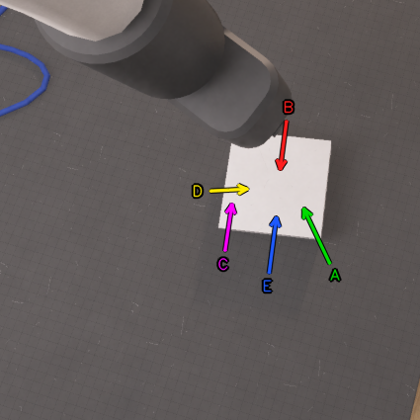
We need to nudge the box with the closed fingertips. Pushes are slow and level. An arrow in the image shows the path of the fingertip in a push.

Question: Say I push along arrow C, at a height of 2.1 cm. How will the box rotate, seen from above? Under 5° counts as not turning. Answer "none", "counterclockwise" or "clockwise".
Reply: clockwise
